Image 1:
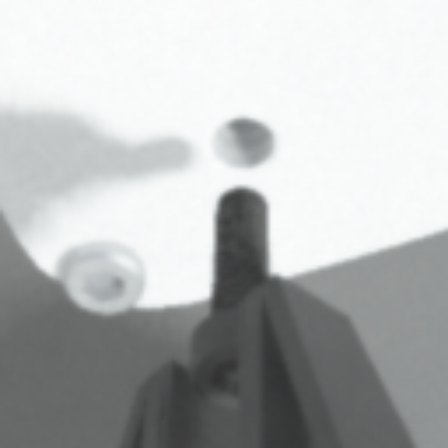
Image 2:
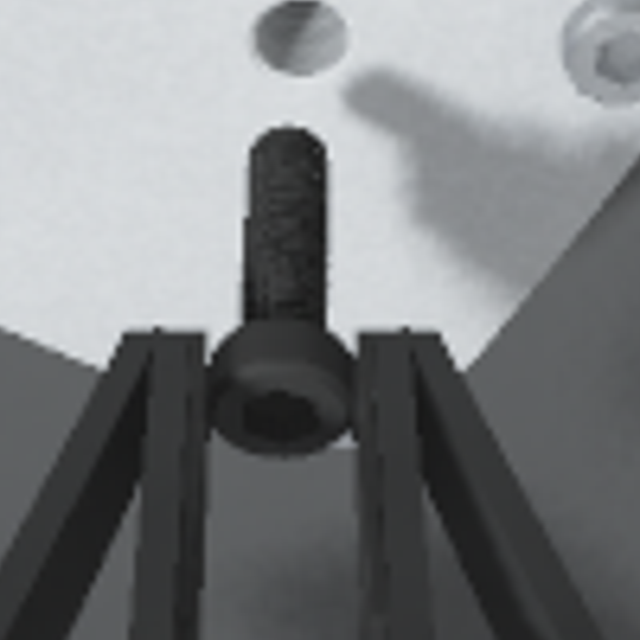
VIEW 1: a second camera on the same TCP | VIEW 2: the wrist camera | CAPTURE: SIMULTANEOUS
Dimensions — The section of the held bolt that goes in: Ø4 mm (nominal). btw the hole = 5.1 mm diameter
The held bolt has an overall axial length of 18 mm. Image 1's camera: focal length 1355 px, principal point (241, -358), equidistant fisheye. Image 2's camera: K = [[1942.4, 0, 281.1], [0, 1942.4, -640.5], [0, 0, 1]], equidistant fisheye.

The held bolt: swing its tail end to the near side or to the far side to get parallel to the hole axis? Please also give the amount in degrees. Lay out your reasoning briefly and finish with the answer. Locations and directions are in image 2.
Tip at (288, 154)
10 mm back along its center line: (284, 288)
If it were straight, that would be at (289, 284)
The difference has a component of 4.3 px to the far side
At about 16.29 px/mm, that's 4.3 / 16.29 = 0.3 mm
Its tail end leans asin(0.3 / 10) = 2° that way, so its tip points to the near side
Answer: Near side, 2°

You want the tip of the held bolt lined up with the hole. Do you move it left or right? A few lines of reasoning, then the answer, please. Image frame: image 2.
Tip at (288, 154), hole at (302, 42)
Gap along the axis ≈ 9.1 mm
Pushed straight in, it lands at (287, 53)
Its miss has a component of 14.7 px left
Scale that way ≈ 18.88 px/mm
Offset = 14.7 / 18.88 = 0.8 mm
Answer: Right

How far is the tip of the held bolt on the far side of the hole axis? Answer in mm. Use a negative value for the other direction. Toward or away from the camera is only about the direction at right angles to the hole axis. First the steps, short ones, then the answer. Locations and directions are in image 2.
Image 2: tip at (288, 154), hole at (302, 42)
Image 1: tip at (242, 206), hole at (242, 146)
Let g be the gap along the axis, d the offset away from image 2's camera, and s the offset to the right in image 2
s ≈ -0.8 mm
In image 2 it looks 5.6 mm out along the axis: 0.55 g + 0.83 d + 0.01 s = 5.6
In image 1 it looks 4.3 mm out along the axis: 0.57 g - 0.53 d + 0.63 s = 4.3
Solving: g = 9.1 mm, d = 0.7 mm
Answer: 0.7
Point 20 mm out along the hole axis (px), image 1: (243, 318)
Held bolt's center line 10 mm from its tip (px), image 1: (241, 293)
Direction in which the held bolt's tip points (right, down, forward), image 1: [0.01, -0.20, 0.98]
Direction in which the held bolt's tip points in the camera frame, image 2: [0.02, -0.26, 0.97]
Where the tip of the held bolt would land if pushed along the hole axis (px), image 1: (242, 135)
